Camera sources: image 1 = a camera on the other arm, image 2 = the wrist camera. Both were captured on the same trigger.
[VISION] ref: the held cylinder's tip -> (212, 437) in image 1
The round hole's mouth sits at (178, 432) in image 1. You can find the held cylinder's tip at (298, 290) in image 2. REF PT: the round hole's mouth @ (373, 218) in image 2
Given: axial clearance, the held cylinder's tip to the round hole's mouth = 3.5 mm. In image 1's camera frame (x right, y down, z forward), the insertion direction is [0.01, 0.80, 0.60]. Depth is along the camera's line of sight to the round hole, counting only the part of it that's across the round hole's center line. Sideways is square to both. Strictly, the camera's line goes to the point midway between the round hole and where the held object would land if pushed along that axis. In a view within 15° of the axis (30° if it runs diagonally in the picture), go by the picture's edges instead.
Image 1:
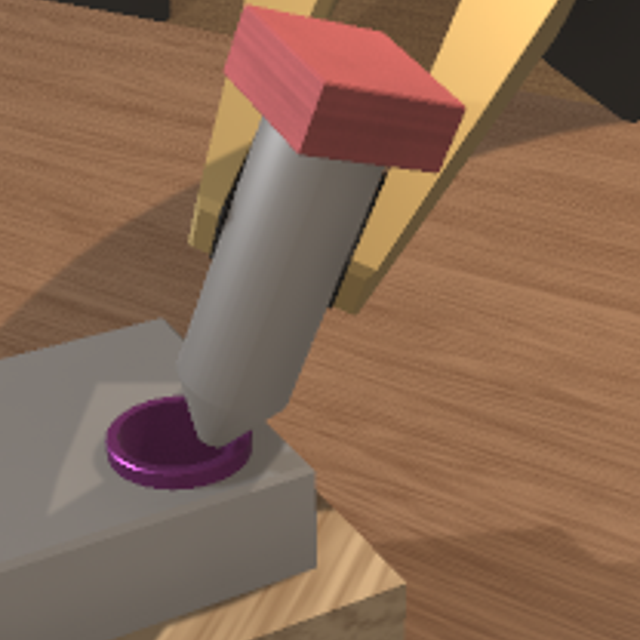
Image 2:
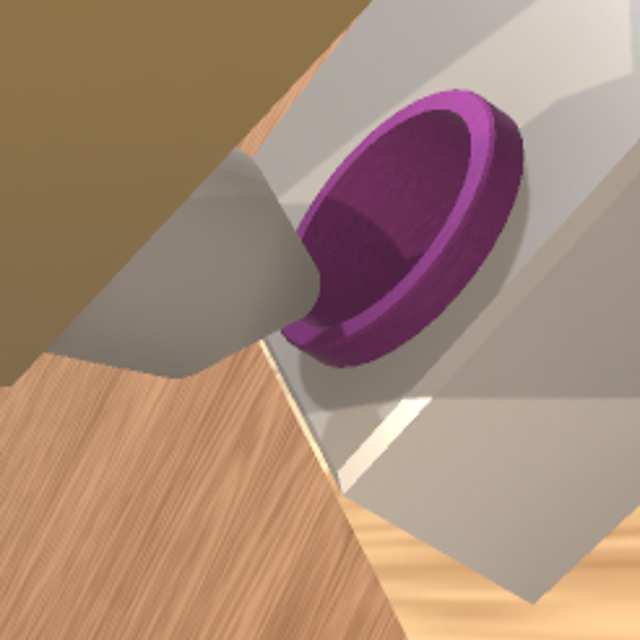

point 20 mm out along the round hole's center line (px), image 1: (172, 360)
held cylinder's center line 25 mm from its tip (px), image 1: (244, 350)
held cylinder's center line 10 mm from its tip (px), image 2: (234, 273)
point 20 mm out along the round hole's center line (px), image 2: (243, 132)
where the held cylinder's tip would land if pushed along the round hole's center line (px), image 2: (321, 304)
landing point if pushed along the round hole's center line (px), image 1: (212, 450)
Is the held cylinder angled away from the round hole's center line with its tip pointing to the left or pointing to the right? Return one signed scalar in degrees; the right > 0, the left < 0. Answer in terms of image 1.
-21
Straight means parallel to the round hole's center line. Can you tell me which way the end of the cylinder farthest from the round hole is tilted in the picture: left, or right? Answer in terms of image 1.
Right
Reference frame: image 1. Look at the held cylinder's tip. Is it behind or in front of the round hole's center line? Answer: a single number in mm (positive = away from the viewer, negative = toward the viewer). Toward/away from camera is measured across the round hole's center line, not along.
-8.9
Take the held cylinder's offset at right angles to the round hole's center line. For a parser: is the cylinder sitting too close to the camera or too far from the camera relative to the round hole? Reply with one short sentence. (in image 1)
It is too close to the camera.
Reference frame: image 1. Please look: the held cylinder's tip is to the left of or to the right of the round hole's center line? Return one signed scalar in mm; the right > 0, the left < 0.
7.9
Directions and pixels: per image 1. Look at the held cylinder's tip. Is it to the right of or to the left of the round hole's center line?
right
